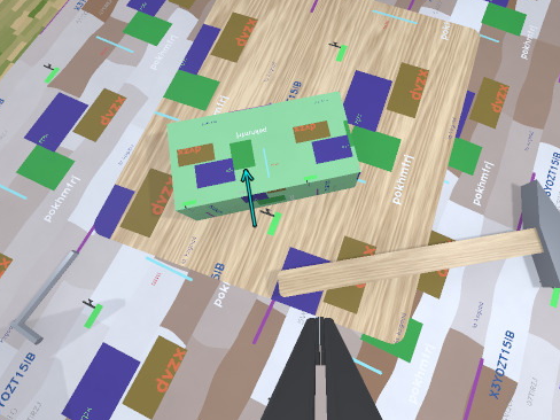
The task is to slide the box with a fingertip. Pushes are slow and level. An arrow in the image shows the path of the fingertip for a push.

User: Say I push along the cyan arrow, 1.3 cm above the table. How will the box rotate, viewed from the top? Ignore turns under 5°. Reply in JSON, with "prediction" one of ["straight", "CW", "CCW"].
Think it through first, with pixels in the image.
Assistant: The push goes from (254, 225) to (245, 170).
In the image, it goes mostly up.
The center of mass is at (266, 157). Projected to the push's height, it's at (268, 161).
The push's line passes left of the center of mass.
Pushing up, left of the center of mass, turns it clockwise.
Answer: {"prediction": "CW"}
